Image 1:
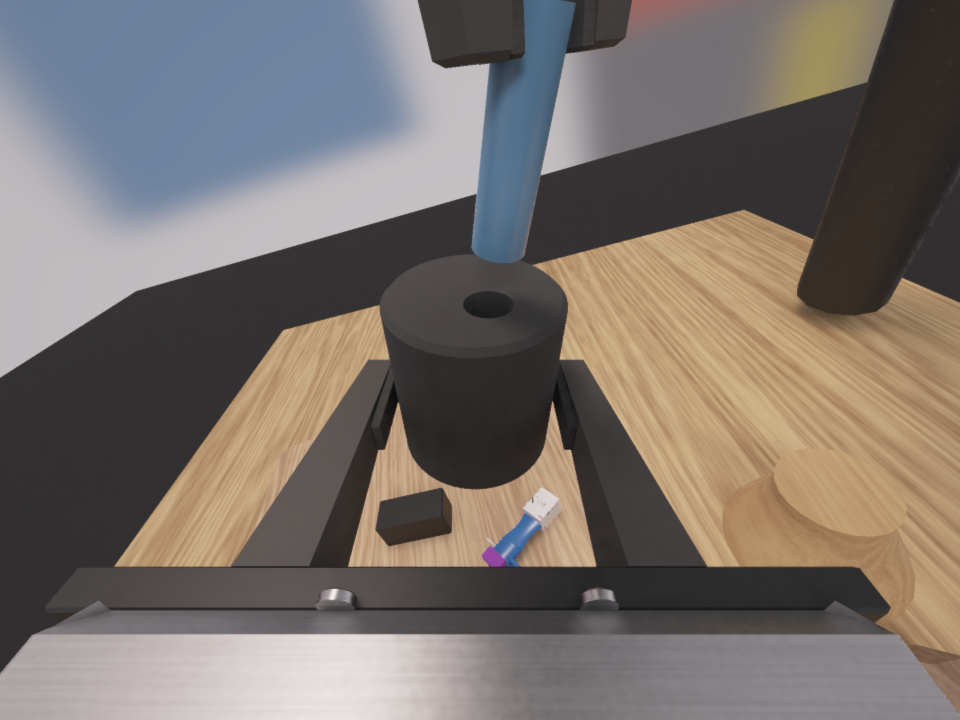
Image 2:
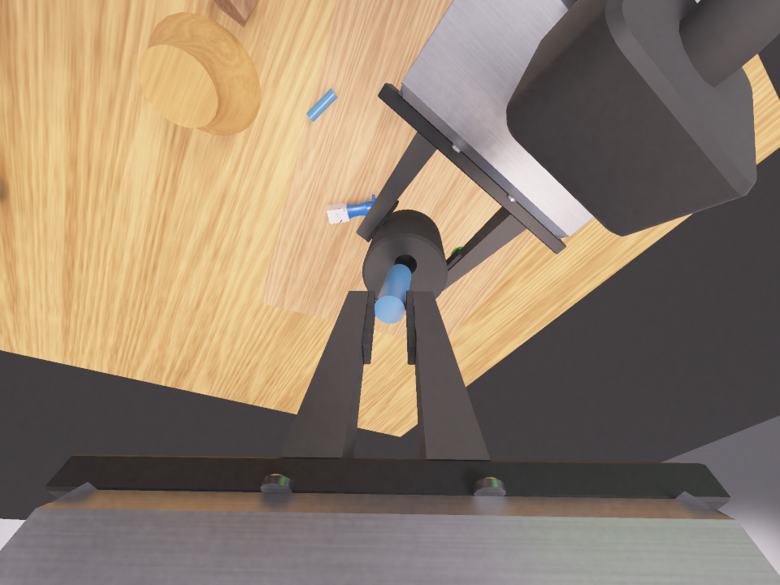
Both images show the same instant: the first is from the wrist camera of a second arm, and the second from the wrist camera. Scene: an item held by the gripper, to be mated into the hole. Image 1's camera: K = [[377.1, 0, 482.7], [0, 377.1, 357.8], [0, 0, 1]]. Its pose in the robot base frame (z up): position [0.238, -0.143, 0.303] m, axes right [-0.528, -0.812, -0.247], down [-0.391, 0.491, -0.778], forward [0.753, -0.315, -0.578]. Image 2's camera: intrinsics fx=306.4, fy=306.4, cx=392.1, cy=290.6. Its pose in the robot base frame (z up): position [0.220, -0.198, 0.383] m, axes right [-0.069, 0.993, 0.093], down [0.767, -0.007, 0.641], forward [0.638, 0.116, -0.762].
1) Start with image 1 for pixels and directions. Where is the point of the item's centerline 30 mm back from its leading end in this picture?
(527, 54)

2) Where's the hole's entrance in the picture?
(488, 304)

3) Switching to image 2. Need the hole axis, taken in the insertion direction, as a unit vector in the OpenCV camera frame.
[0.07, -0.48, 0.88]

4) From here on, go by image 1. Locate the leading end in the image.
(498, 249)

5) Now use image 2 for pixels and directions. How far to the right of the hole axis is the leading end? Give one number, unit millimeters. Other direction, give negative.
-2.3

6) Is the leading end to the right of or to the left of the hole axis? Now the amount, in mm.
left, 2.3 mm

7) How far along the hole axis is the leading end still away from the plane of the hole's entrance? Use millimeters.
11.7 mm

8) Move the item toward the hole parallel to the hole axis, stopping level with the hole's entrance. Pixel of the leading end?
(400, 264)

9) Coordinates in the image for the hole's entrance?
(405, 265)

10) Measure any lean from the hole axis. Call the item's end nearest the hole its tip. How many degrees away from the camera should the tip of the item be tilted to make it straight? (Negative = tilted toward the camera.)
-6.4°

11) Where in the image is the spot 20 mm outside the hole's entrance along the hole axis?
(404, 284)

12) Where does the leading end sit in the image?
(399, 275)

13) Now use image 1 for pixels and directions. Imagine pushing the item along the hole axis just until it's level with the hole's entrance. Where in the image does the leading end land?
(496, 300)

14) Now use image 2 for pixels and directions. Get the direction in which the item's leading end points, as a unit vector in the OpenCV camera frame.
[0.12, -0.37, 0.92]

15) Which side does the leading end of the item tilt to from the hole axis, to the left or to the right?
right

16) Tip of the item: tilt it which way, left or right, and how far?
3.3° to the left

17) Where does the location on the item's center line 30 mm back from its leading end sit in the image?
(391, 302)

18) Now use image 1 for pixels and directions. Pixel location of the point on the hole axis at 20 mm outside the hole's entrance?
(489, 208)

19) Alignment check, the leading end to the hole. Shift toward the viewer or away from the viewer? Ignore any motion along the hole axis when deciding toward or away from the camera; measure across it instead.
toward

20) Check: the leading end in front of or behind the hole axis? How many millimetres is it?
behind, 1.4 mm

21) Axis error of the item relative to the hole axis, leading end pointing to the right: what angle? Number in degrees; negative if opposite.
-6.5
